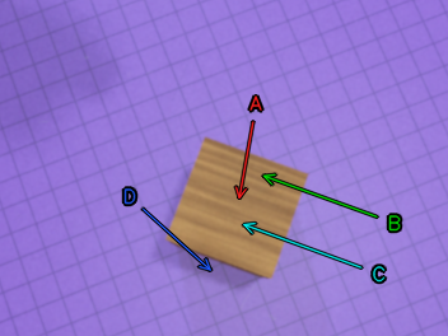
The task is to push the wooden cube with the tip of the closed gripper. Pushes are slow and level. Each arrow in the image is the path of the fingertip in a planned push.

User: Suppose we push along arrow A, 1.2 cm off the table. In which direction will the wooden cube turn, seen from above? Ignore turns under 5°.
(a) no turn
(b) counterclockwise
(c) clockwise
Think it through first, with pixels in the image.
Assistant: The push goes from (253, 121) to (239, 197).
In the image, it goes mostly down.
The center of mass is at (235, 213).
The push's line passes through the center of mass.
Pushing down, through the center of mass, slides it with almost no turn.
Answer: a
